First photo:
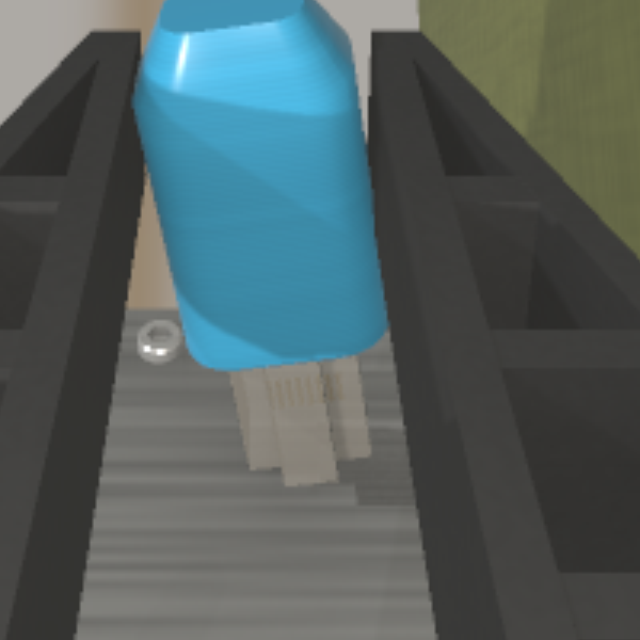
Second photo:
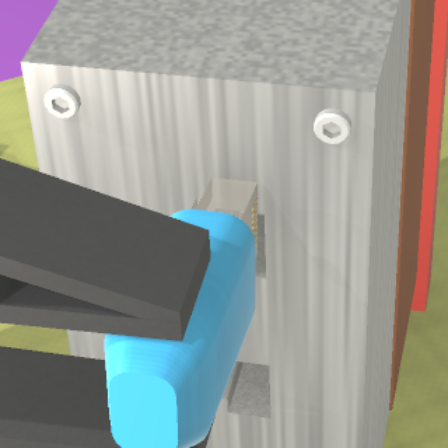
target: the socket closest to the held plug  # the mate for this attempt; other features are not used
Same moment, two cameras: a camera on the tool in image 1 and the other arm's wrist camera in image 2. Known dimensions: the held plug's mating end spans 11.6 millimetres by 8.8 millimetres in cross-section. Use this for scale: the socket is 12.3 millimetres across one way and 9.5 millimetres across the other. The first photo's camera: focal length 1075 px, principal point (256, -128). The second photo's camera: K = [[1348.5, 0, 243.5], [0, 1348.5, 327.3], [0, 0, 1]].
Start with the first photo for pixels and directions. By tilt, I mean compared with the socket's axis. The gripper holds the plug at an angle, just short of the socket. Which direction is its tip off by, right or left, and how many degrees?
Right, 9 degrees
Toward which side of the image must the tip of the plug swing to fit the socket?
Left
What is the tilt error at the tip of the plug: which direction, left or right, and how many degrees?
Right, 9°
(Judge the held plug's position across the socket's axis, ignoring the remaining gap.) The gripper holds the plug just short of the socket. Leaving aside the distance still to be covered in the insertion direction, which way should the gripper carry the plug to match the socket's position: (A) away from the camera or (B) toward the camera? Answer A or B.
A
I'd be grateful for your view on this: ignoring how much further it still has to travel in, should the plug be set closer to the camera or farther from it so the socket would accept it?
farther
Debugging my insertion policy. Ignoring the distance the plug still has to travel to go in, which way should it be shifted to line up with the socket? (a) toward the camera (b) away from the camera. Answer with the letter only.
b
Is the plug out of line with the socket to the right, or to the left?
left
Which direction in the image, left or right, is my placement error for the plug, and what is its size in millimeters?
Left, 7.0 mm
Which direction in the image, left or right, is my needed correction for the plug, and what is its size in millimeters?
Right, 7.0 mm
